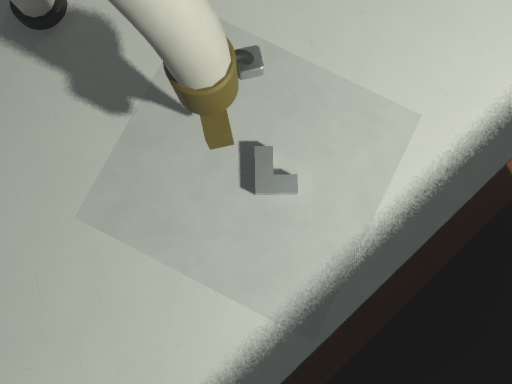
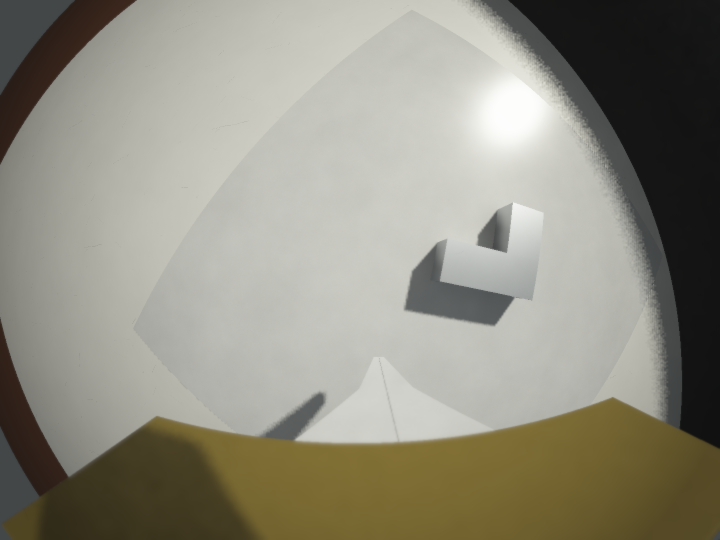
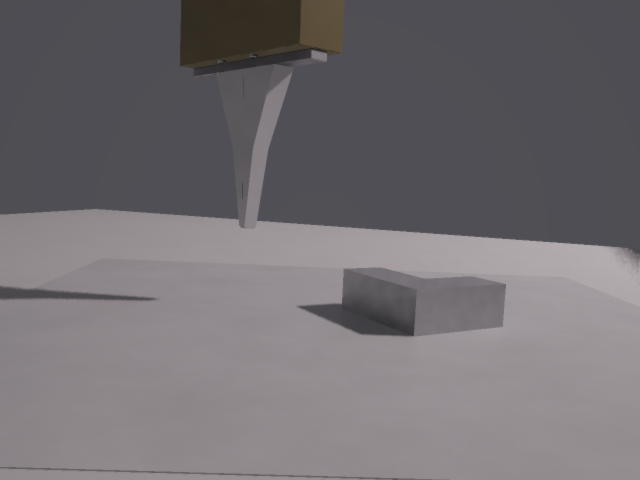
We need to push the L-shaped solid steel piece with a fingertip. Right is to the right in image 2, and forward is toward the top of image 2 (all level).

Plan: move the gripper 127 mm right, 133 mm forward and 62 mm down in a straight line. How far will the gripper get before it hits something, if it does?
About 75 mm
